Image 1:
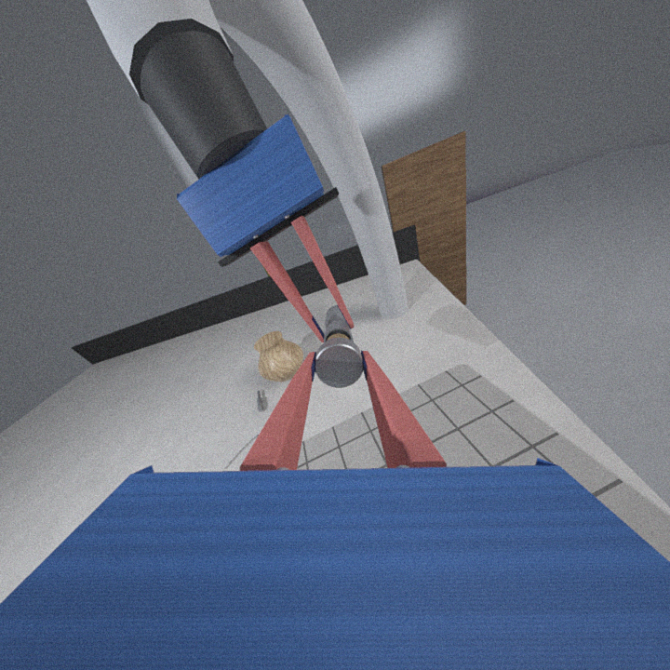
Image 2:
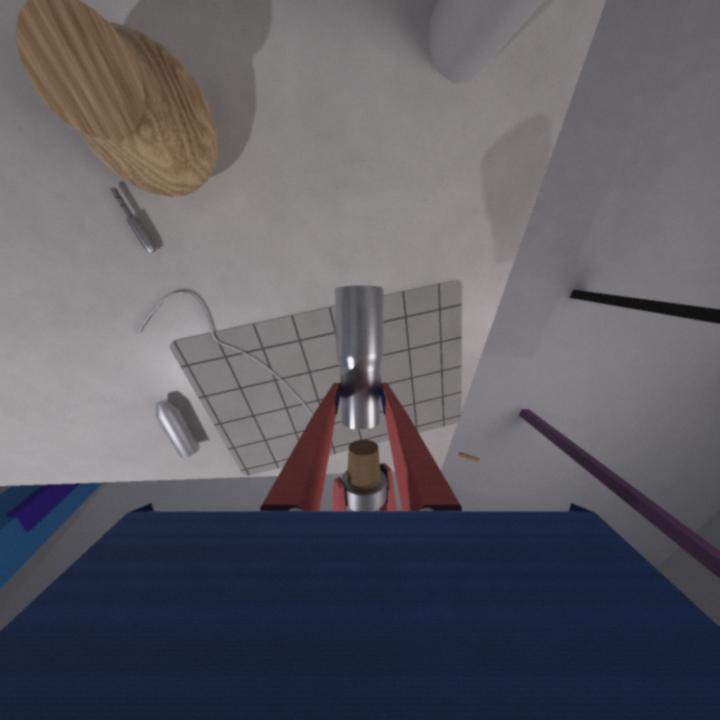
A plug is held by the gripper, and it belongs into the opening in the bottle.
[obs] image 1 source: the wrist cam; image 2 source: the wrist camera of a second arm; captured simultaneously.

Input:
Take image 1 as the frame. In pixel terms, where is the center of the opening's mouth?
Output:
(338, 342)
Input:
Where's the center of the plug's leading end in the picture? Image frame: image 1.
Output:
(338, 345)
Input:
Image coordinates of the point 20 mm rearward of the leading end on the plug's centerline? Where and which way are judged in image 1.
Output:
(338, 354)
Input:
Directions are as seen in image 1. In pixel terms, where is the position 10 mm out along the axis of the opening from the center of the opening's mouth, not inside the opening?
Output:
(338, 345)
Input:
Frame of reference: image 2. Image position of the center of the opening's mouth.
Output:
(360, 420)
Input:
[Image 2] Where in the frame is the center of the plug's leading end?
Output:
(363, 447)
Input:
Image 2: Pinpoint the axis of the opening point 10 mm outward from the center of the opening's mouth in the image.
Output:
(360, 431)
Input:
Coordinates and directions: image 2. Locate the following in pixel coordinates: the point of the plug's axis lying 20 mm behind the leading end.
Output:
(363, 468)
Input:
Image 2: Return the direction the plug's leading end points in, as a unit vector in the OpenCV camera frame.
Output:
[-0.01, -0.99, -0.17]
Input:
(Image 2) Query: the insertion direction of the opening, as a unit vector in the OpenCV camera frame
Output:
[-0.01, -0.99, -0.17]
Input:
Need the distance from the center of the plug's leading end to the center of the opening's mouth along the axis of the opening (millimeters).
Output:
21.7
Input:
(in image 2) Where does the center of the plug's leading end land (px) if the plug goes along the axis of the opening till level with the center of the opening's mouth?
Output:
(363, 422)
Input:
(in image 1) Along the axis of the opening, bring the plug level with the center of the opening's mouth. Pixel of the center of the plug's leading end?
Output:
(338, 337)
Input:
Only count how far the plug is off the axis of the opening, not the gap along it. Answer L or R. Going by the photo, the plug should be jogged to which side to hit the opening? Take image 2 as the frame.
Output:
L
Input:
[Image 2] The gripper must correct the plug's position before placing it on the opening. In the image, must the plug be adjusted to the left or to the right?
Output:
To the left
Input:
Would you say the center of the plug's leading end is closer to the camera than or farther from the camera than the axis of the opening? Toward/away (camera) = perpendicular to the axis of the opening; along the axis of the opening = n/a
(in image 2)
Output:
Closer
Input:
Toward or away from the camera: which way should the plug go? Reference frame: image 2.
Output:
Away from the camera
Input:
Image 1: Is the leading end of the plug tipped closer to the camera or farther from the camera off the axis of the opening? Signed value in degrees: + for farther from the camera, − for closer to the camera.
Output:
0.0
